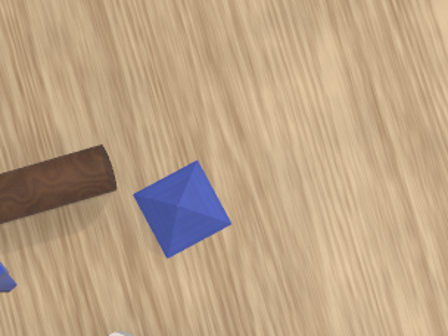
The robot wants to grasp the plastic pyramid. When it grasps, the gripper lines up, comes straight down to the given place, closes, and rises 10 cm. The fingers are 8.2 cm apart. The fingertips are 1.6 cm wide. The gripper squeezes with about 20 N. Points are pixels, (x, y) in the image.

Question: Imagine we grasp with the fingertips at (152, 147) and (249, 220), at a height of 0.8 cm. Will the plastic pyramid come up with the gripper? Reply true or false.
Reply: false
